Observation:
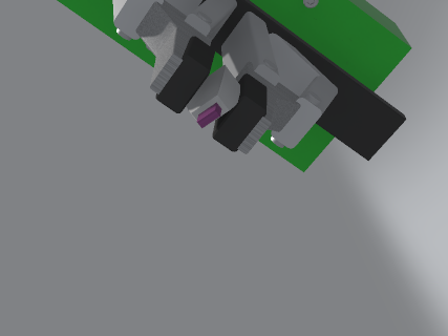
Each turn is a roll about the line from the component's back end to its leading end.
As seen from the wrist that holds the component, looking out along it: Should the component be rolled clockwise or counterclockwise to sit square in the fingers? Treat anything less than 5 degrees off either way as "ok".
Clockwise
